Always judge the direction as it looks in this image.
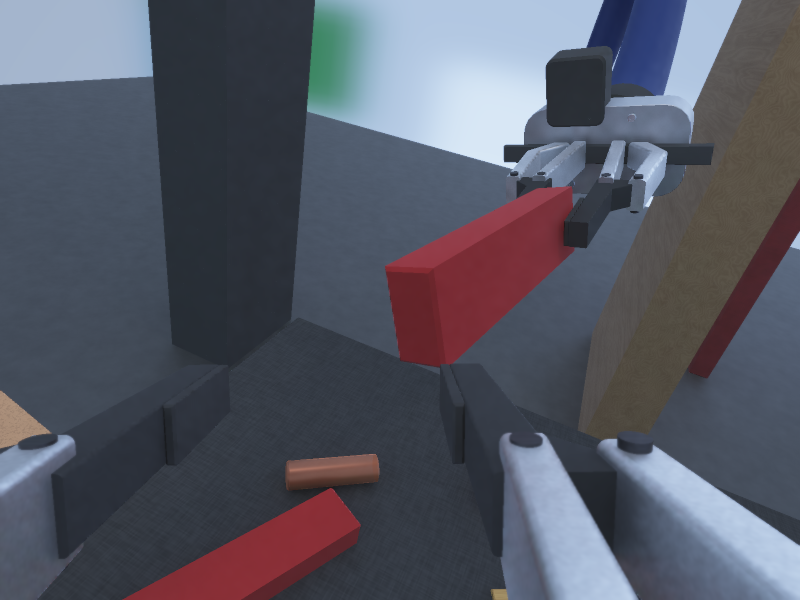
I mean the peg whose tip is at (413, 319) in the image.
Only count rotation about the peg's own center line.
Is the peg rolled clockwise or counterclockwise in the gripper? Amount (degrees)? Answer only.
counterclockwise, 6°
